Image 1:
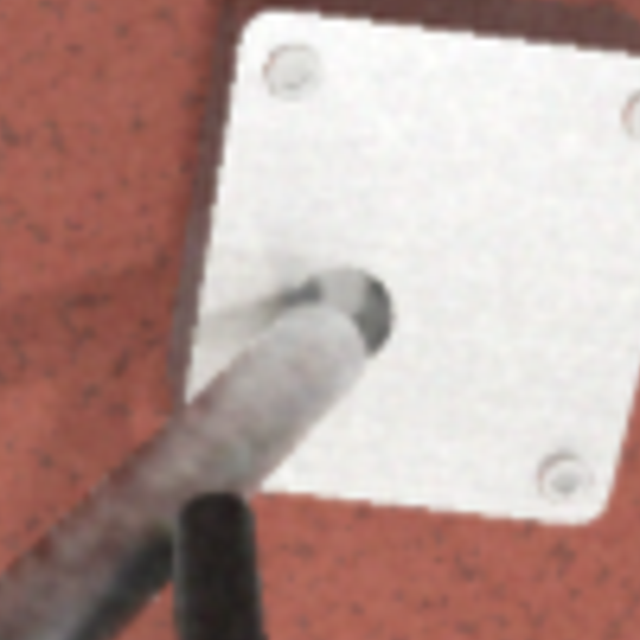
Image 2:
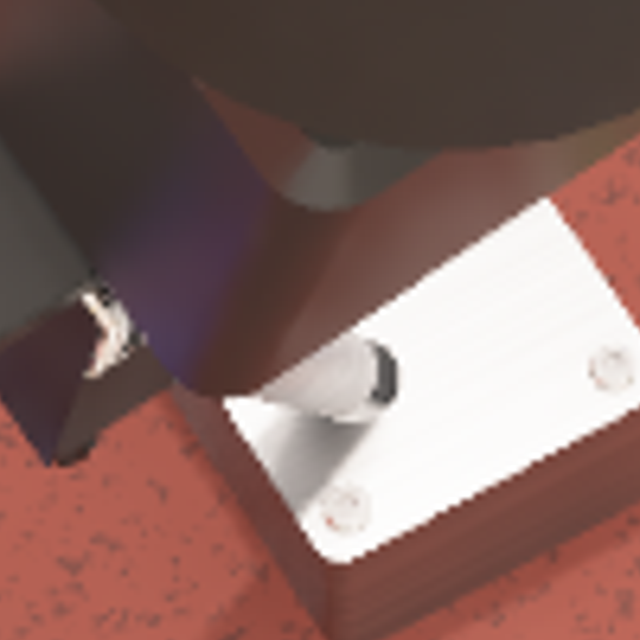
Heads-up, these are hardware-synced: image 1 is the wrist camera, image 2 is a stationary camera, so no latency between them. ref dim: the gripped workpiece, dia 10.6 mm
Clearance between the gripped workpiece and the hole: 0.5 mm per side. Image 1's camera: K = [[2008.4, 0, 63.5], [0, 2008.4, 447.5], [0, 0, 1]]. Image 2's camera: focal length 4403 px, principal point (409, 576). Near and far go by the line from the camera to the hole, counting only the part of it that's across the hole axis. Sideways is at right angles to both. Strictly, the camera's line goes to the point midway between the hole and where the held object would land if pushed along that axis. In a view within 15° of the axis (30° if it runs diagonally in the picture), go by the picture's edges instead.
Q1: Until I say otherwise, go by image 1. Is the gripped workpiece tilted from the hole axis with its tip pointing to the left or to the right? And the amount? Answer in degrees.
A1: Right, 29°
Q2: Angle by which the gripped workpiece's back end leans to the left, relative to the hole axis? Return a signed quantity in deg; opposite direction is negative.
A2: 29
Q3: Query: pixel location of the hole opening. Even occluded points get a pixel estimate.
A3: (340, 318)
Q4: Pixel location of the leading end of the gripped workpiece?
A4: (318, 351)
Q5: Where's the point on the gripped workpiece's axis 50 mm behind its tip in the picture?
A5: (86, 580)
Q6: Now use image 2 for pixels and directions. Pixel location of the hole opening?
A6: (353, 378)
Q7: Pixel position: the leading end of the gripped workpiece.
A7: (336, 372)
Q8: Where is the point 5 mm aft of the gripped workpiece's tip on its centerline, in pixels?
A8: (319, 368)
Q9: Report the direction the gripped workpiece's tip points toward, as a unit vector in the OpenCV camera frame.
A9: [0.36, 0.05, 0.93]
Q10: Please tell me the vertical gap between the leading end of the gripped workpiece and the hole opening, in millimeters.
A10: 6.9 mm
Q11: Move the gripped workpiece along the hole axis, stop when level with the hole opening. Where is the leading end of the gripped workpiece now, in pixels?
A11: (338, 398)
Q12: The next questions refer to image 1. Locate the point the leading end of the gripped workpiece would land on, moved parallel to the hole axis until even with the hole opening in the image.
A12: (311, 327)
